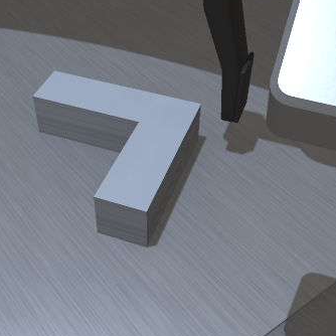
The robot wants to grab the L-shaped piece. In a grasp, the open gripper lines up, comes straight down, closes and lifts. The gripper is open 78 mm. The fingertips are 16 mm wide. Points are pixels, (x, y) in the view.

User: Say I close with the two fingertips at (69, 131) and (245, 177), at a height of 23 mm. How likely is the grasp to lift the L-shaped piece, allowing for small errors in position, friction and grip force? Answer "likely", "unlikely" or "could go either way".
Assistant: could go either way
